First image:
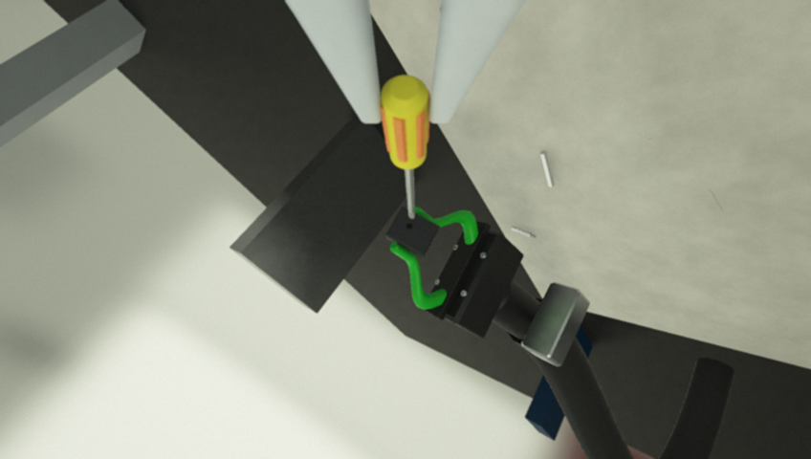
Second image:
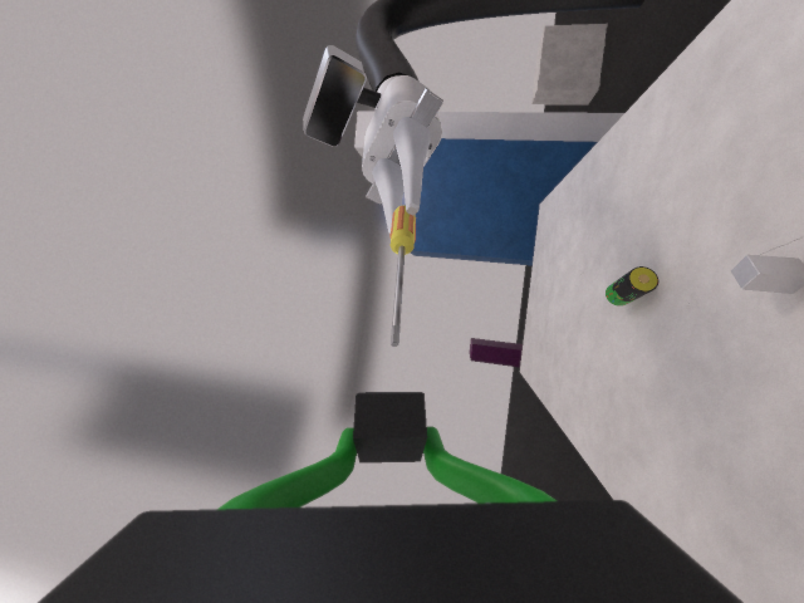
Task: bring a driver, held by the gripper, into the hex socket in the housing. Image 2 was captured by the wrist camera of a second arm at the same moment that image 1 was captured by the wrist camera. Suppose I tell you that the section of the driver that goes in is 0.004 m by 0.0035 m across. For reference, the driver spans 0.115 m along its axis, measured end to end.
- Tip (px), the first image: (411, 215)
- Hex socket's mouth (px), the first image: (409, 225)
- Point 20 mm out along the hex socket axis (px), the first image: (409, 219)
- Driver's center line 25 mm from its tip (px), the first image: (411, 200)
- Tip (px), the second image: (394, 344)
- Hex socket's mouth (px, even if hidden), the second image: (394, 410)
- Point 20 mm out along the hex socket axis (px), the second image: (394, 365)
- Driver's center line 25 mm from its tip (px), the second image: (397, 305)
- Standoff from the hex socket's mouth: 2.99 cm
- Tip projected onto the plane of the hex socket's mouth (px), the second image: (395, 409)
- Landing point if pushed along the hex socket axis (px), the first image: (411, 226)
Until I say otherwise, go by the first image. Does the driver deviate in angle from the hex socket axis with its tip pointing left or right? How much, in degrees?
2.1° right
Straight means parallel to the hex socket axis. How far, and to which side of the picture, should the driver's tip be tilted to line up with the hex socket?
2.1° to the left
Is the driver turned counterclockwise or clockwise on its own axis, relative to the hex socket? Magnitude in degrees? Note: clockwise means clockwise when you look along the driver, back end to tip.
Unclear from this view: probably between 11.0° clockwise and 30.0° counterclockwise. A closer look or another angle would help.
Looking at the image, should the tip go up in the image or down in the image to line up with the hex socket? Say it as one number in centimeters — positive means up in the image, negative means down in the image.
0.04
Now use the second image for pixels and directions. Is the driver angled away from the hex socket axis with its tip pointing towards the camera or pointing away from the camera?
Towards
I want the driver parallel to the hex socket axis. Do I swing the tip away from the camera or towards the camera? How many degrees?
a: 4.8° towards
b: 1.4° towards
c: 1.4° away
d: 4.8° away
d
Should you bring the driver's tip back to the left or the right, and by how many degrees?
The right, 4.0°
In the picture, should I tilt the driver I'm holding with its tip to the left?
No
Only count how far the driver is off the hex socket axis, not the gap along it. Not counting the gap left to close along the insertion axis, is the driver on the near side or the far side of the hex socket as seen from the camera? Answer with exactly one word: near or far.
near
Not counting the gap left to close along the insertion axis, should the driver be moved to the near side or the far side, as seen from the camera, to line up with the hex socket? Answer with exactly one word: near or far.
far
